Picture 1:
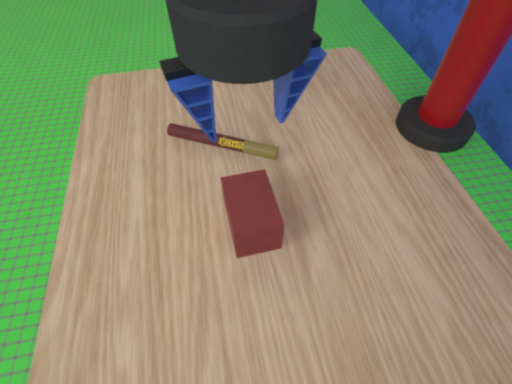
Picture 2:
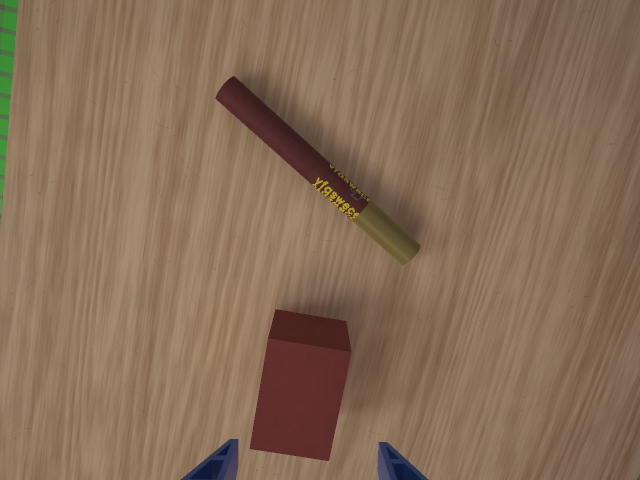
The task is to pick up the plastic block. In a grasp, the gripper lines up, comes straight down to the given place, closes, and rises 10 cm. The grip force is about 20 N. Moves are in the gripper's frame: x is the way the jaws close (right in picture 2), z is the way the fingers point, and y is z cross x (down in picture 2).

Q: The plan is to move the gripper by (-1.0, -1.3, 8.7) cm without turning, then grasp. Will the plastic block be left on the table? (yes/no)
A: yes

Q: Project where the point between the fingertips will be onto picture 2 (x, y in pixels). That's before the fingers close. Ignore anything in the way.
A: (293, 330)
